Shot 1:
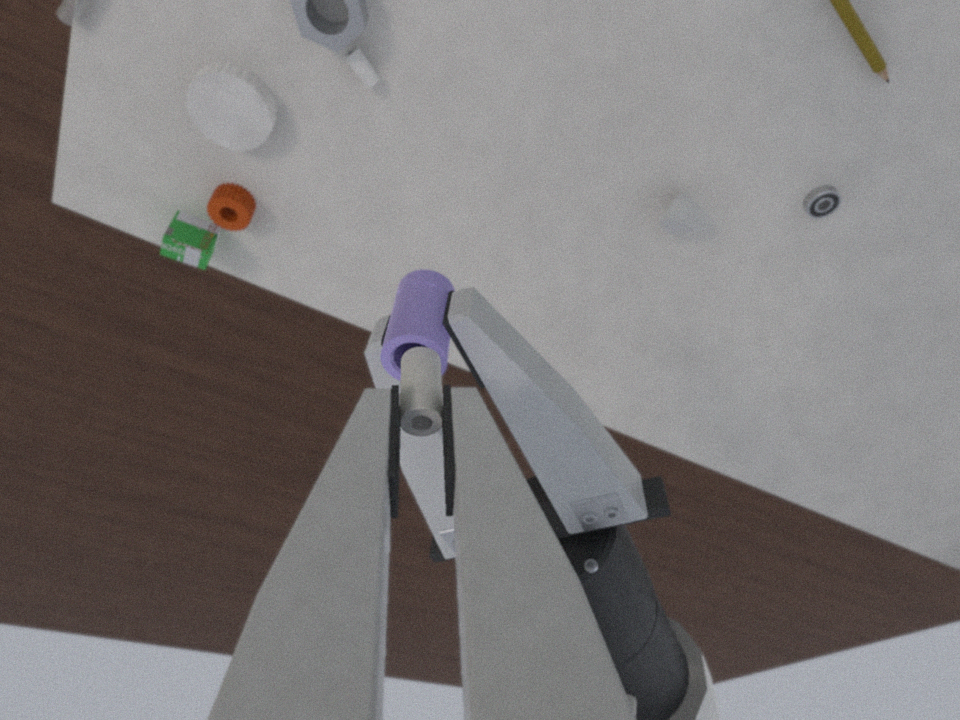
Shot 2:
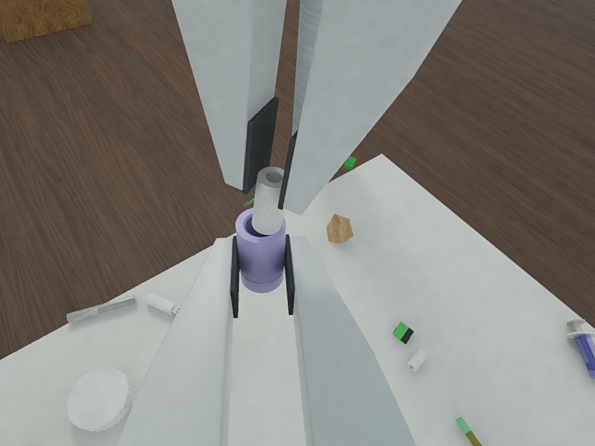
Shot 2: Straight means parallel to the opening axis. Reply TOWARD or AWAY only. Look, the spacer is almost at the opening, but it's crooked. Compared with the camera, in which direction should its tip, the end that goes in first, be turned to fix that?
TOWARD
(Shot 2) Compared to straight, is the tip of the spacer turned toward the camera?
No
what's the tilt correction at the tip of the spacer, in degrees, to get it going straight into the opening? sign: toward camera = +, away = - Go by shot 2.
+3°
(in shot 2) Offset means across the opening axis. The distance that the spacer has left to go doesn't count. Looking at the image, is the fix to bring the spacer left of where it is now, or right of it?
The fix is to bring it left.
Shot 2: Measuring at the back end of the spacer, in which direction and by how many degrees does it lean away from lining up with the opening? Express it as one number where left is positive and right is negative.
-6°
